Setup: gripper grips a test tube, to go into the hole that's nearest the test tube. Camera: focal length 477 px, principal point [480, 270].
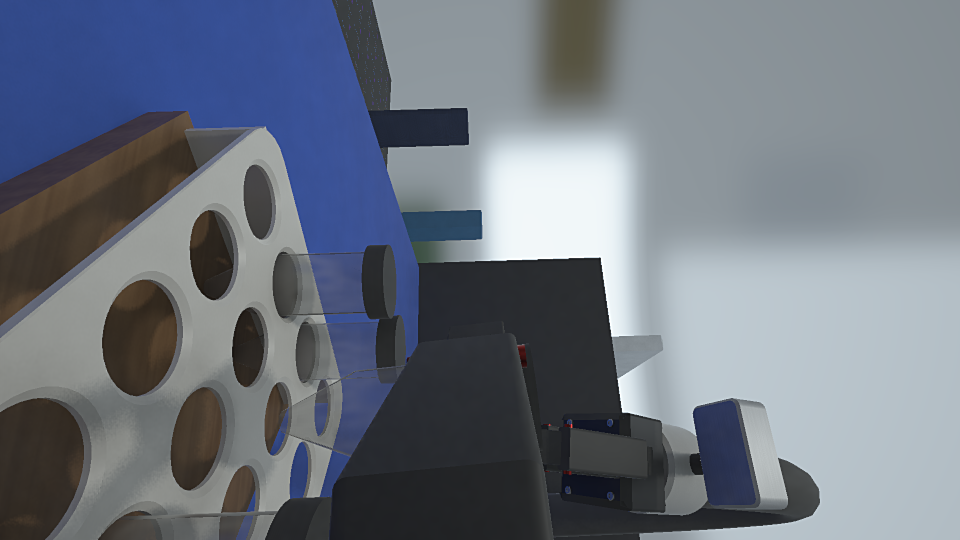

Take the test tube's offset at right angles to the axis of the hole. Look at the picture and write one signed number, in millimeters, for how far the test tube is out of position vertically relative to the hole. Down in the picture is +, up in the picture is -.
-3.6 mm
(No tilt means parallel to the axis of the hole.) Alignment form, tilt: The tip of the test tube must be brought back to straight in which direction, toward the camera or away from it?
The tip must be brought back 4° toward the camera.
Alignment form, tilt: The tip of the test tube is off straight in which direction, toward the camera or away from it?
The tip is off straight by 4° away from the camera.
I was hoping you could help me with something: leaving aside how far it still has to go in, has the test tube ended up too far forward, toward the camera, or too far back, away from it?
back
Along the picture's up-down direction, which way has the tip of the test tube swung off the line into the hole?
Downward
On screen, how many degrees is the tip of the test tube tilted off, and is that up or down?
4°, down
